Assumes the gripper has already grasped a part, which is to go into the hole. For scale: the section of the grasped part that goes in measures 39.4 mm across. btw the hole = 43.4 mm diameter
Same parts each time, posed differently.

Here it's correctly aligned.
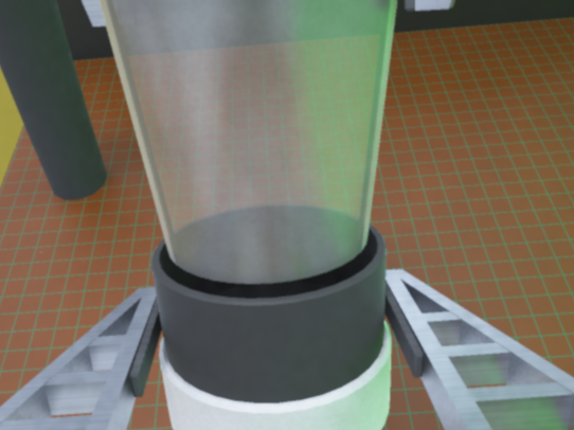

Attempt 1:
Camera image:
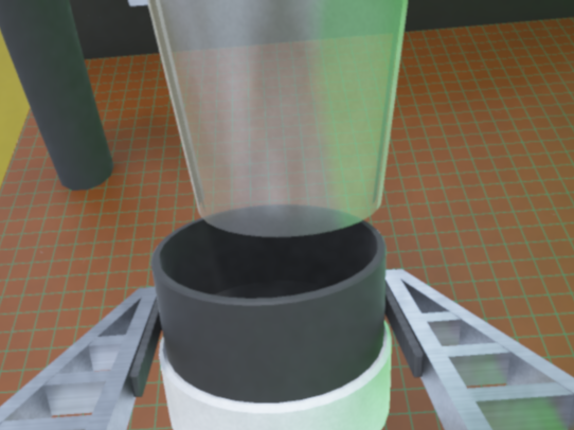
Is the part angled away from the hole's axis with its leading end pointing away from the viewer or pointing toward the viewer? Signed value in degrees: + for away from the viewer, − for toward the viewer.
0
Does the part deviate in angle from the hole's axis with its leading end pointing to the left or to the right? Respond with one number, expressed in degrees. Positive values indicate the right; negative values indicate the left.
0
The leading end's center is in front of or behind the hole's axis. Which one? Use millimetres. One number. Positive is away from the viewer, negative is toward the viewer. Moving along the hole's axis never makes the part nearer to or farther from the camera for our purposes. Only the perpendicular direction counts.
+12.7

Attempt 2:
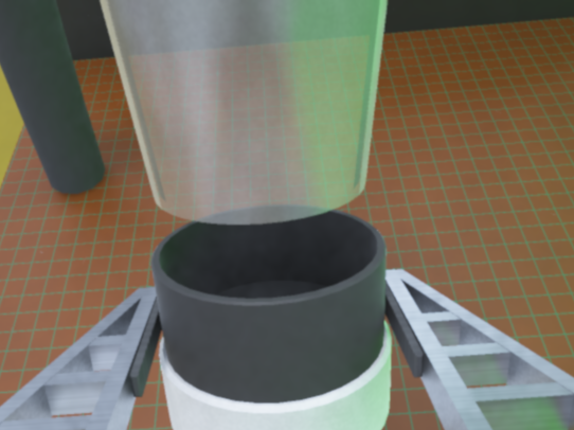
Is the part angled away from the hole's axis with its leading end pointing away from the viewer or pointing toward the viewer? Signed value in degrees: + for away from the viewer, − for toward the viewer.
0
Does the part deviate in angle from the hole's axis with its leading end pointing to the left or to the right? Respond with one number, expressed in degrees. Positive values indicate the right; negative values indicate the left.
0
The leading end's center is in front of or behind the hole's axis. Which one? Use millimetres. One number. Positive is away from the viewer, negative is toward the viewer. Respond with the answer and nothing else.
-1.5

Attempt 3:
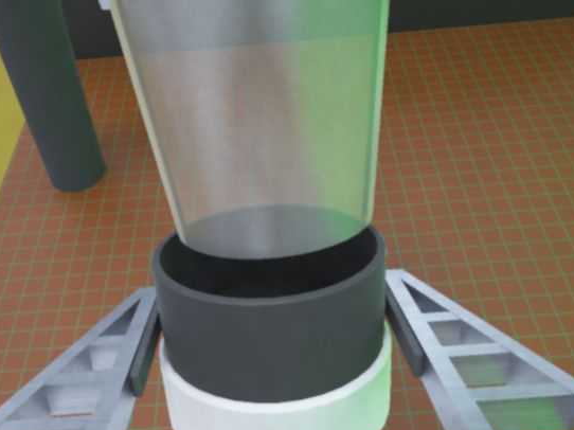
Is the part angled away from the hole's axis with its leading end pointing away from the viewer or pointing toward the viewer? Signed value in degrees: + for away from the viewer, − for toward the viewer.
-1
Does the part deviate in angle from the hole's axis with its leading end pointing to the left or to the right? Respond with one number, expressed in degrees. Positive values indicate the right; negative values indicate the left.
+2
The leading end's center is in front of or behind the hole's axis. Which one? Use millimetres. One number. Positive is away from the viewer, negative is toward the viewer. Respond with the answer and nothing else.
+4.3

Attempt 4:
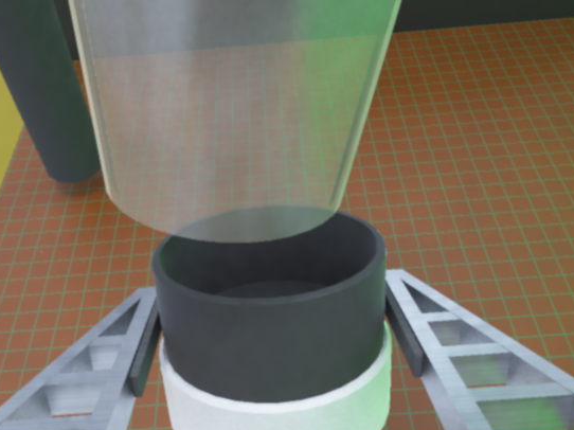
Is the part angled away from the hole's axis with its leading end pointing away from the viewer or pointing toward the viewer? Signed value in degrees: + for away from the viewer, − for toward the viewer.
+9
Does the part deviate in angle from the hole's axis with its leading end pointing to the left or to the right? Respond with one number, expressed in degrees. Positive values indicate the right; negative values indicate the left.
-8
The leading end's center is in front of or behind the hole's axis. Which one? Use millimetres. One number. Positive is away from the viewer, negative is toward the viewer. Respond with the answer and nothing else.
-11.5

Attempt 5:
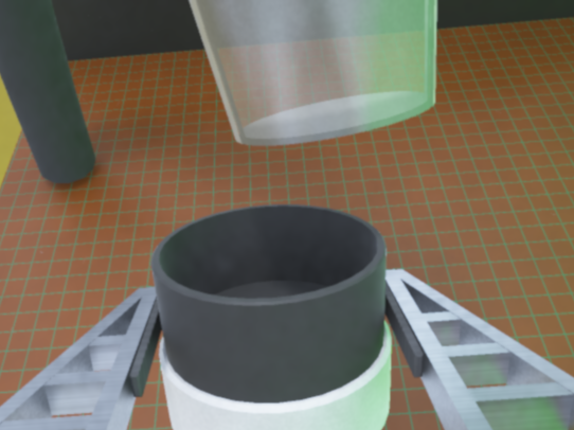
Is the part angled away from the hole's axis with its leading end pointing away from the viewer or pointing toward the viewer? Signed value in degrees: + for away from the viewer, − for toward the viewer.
-3
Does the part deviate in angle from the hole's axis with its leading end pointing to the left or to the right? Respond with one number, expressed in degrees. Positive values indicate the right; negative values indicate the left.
+8
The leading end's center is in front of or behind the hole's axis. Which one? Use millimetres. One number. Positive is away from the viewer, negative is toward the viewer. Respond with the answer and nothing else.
+10.3

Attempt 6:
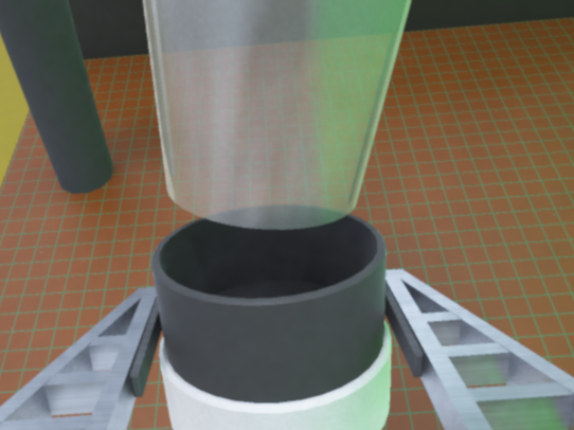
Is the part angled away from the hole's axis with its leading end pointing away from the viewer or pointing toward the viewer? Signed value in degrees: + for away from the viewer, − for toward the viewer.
+3
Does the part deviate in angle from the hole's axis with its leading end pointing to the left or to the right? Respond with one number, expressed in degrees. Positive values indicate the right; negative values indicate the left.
-8
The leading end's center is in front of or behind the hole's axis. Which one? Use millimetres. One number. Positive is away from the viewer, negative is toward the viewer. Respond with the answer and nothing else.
+9.3

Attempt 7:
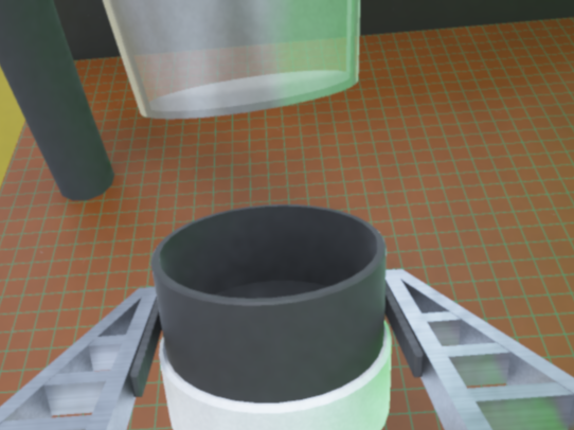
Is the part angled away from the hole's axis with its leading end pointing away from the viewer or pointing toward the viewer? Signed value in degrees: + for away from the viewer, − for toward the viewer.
-2
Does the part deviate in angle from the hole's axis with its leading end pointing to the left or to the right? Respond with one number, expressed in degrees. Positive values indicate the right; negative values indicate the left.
+4
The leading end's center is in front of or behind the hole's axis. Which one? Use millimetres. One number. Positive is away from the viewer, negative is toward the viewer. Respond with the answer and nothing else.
+1.9
